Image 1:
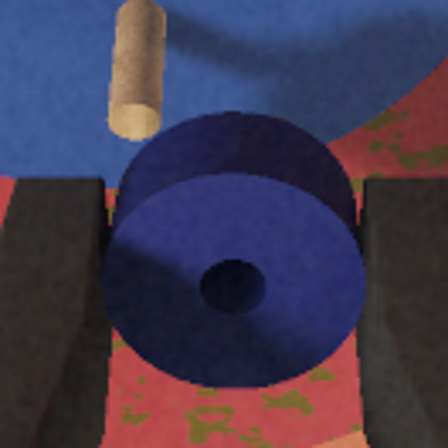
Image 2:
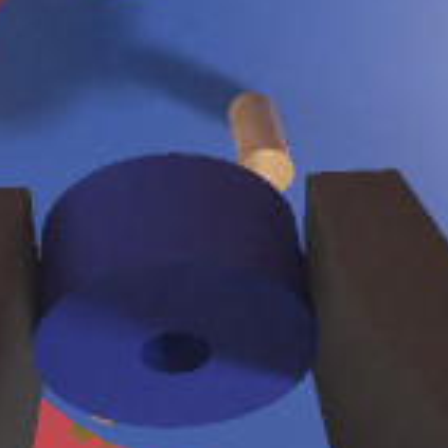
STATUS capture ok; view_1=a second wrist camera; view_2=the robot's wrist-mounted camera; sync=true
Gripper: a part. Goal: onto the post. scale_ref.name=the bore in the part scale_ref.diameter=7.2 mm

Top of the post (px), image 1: [134, 121]
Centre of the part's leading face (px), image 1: [235, 217]
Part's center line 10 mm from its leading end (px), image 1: [234, 265]
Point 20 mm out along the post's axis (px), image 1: [125, 249]
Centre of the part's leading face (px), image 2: [168, 242]
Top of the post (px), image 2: [267, 172]
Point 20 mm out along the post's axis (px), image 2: [289, 258]
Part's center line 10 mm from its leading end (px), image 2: [173, 319]
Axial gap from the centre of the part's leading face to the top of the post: 15 mm
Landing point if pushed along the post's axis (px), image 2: [167, 178]
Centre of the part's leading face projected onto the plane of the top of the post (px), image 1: [235, 120]
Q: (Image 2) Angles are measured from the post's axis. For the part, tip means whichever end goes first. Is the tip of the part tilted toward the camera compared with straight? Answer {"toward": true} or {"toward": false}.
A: {"toward": true}
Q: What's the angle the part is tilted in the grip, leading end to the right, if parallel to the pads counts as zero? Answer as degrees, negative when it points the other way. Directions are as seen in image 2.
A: -1
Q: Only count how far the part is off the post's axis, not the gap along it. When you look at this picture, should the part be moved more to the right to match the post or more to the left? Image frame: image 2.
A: right
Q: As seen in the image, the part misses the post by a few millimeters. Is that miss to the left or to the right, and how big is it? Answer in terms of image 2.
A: To the left, 13 mm
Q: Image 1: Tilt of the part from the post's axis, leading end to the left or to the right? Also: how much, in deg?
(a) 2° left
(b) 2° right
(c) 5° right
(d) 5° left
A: b
